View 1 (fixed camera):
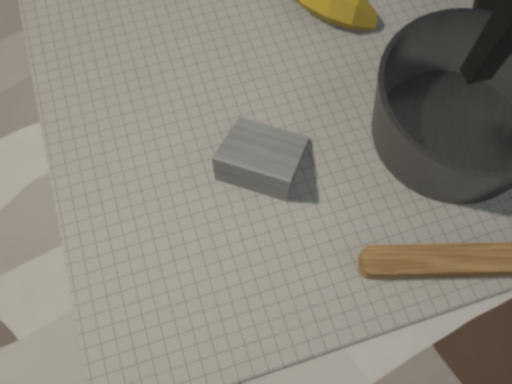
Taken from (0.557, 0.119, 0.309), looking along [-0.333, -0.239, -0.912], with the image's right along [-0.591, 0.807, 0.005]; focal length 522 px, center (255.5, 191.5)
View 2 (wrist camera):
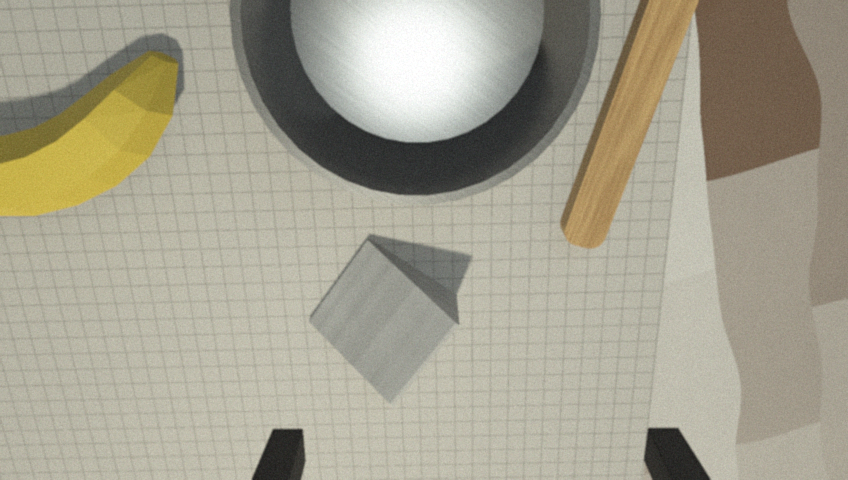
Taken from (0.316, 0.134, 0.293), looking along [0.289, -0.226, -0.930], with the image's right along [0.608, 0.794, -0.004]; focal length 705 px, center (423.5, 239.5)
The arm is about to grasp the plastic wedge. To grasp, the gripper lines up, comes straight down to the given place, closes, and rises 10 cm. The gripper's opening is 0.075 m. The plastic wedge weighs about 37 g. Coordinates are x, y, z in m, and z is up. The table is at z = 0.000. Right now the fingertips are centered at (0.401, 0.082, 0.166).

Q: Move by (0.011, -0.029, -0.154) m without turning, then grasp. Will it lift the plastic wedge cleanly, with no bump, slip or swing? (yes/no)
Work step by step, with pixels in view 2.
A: Open fingertips: (328, 270) and (499, 269)
Their height above the table: 0.011 m
Way in: clear.
The fingers overlap it by 0.006 m from their tips.
They meet a corner or a slope.
That's too steep for friction to hold.
Answer: no
